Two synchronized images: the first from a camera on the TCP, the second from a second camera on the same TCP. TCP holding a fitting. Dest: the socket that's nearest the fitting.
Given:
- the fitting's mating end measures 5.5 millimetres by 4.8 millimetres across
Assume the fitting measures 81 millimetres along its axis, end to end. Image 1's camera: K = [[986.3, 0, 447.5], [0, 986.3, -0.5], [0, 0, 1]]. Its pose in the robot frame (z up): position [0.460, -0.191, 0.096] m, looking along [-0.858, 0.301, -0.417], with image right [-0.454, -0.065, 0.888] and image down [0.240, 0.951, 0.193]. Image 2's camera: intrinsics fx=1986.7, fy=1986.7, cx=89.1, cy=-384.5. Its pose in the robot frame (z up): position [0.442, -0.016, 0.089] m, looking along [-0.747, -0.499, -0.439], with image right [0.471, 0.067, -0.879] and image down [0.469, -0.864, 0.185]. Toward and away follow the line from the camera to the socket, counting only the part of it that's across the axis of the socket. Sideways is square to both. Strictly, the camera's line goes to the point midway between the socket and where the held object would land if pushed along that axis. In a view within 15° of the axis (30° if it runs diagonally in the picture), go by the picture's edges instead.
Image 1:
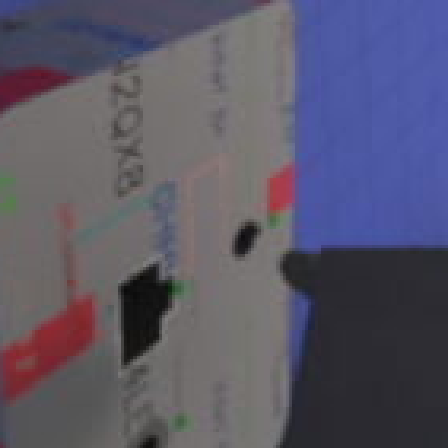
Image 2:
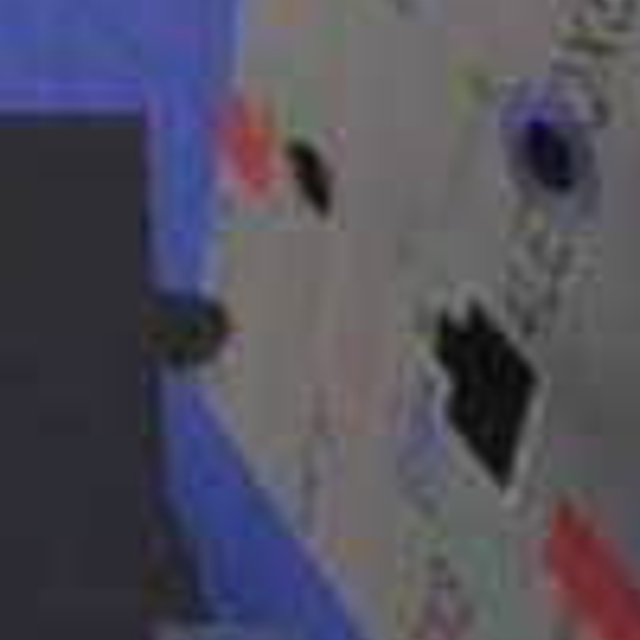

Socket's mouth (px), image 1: [245, 239]
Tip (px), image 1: [284, 258]
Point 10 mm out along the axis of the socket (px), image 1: [306, 261]
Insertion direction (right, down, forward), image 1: [-0.89, -0.19, 0.42]
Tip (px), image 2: [218, 323]
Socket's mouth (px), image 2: [312, 178]
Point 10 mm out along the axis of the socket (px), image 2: [188, 224]
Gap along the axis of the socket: 10.5 mm
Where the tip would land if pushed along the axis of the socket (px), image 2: [349, 271]
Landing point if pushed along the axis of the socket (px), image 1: [218, 234]
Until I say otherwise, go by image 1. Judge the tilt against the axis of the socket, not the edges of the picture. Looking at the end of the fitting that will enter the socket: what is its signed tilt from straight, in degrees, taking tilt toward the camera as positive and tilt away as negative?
10°
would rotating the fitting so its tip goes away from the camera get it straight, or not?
yes
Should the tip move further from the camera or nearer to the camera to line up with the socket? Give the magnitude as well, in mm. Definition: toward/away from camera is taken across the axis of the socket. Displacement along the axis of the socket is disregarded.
6.5 mm further
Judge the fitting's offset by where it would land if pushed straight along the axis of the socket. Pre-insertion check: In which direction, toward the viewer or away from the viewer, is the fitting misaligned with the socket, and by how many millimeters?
Toward the viewer, 6.5 mm
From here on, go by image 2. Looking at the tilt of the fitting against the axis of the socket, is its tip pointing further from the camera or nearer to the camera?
Further
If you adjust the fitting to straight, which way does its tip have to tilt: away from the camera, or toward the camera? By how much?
Toward the camera, 15 degrees
